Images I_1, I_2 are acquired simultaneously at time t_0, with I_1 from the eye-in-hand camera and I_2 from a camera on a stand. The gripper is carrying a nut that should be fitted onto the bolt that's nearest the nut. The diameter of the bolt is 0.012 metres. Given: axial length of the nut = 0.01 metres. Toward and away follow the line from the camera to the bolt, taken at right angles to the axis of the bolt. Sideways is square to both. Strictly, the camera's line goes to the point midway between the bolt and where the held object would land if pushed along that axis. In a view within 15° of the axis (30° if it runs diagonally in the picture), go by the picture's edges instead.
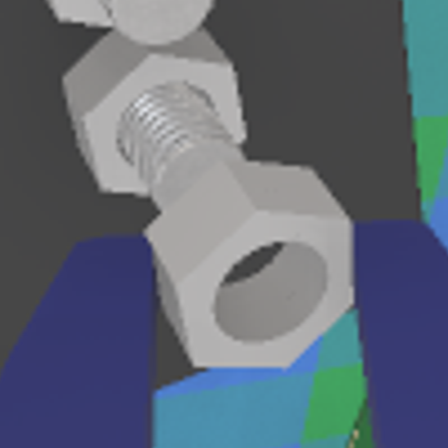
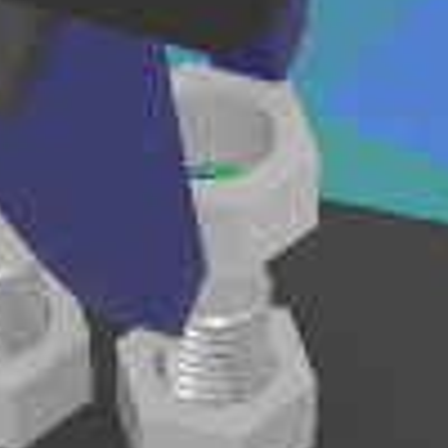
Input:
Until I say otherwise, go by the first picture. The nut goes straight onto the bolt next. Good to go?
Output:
Yes. It's lined up and straight, so slide it straight on.
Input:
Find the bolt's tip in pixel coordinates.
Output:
(202, 182)
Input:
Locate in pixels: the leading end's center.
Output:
(235, 236)
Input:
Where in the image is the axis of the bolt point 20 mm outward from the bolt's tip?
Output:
(268, 286)
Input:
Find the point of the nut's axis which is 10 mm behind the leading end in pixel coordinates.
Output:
(271, 291)
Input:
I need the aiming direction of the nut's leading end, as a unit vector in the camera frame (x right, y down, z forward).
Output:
[-0.41, -0.46, 0.79]
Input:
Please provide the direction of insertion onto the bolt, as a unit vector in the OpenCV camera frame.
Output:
[-0.41, -0.46, 0.79]
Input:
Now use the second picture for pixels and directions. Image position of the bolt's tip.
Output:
(215, 282)
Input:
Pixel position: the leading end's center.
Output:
(212, 206)
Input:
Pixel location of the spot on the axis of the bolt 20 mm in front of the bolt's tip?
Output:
(215, 144)
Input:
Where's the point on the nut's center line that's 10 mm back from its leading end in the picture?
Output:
(212, 136)
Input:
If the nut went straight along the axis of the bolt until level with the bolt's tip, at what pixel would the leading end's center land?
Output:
(212, 282)
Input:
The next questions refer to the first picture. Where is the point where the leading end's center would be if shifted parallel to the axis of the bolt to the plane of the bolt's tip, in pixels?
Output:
(200, 181)
